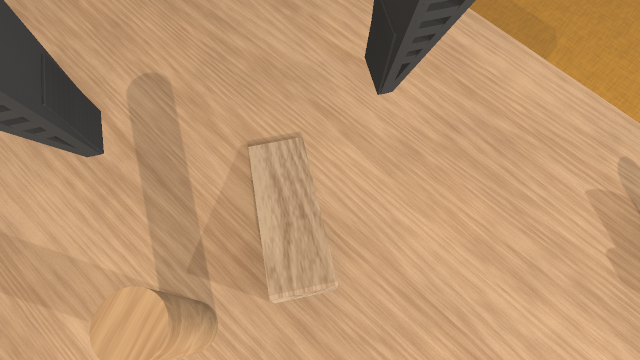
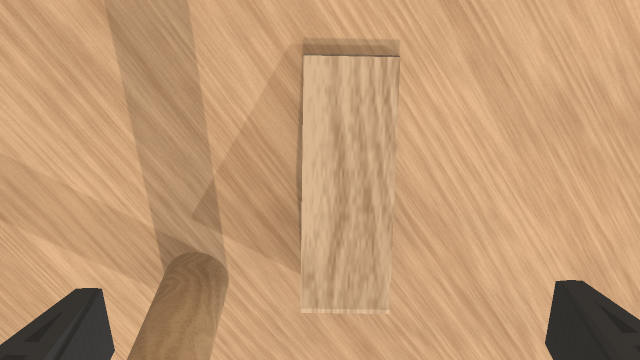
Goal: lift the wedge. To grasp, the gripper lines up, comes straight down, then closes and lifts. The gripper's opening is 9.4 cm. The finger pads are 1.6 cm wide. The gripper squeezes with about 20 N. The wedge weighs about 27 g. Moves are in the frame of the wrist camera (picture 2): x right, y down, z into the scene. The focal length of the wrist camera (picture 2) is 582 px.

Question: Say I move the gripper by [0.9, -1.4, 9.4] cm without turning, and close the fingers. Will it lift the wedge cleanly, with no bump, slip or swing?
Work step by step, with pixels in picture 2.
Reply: Open fingertips: [223, 221] and [474, 217]
Their height above the table: 1.4 cm
Way in: clear.
The fingers overlap it by 0.5 cm from their tips.
Width at the pads: 3.3 cm
Once gripped, the pads press on it head-on.
Weight: about 27 g
Center of mass: [346, 213], 0.0 cm horizontally from the middle of where it's gripped
The pads can hold that.
Answer: Yes

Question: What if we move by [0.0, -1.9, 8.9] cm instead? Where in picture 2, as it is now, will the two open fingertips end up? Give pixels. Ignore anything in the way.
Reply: [196, 209] and [453, 205]

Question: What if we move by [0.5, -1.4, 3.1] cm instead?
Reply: [169, 238] and [521, 232]
